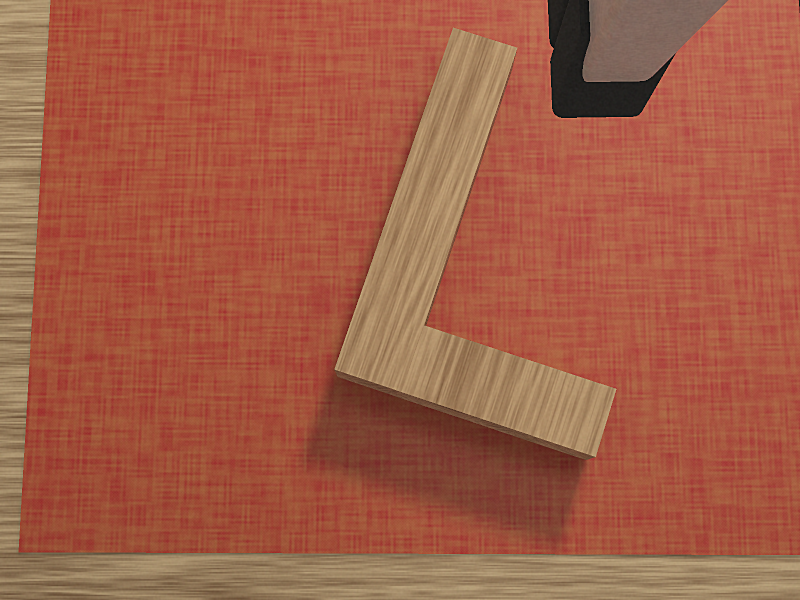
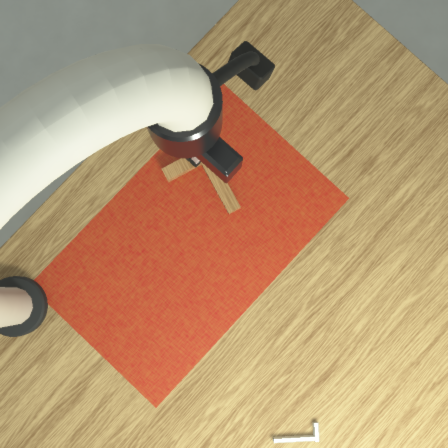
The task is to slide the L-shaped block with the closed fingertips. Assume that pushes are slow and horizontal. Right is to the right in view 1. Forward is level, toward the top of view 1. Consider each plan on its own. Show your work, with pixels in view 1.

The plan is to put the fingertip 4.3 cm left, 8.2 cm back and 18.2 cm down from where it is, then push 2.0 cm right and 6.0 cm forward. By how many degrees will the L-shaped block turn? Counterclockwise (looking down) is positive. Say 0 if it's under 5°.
Center of mass: (454, 274)
Path: (355, 561) to (425, 354)
Looking along the push, its line passes 0.1 cm left of the center of mass.
That leaves almost no lever to turn it.
Answer: 0

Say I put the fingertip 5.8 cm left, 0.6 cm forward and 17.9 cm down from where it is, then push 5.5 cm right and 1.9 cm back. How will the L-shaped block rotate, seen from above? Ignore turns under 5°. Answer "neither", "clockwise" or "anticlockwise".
Center of mass: (454, 274)
Path: (305, 261) to (492, 322)
Looking along the push, its line passes 1.0 cm right of the center of mass.
Pushing on the right turns it counterclockwise.
Answer: anticlockwise

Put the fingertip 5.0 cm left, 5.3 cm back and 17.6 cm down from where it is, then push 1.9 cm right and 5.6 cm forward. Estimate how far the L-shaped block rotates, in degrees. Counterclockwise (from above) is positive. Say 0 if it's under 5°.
Center of mass: (454, 274)
Path: (330, 460) to (395, 270)
Looking along the push, its line passes 1.7 cm left of the center of mass.
Pushing on the left turns it clockwise.
Answer: -25

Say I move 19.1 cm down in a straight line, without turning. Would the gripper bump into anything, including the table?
Path of the gripper's tip: (594, 51) to (498, 287)
Height above the table: 18.6 cm to -0.5 cm
After 18.7 cm, a finger hits the table at (478, 280).
Answer: Yes.

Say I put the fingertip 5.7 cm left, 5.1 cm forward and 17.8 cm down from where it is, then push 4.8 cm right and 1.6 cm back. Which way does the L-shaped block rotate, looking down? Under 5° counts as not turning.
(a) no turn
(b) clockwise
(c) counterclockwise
Center of mass: (454, 274)
Path: (312, 114) to (469, 164)
Looking along the push, its line passes 3.4 cm left of the center of mass.
Pushing on the left turns it clockwise.
Answer: b
